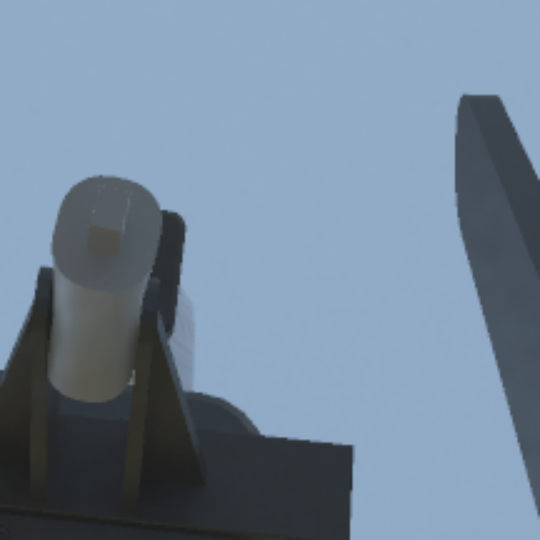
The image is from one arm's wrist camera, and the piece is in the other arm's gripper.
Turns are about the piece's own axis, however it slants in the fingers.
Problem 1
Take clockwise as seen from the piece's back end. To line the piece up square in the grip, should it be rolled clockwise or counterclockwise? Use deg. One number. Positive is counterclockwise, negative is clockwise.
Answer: -5

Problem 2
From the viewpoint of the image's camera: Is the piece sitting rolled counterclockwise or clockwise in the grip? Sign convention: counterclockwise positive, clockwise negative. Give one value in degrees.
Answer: -5

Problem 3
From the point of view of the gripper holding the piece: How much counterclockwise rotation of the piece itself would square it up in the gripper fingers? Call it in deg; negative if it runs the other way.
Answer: -5
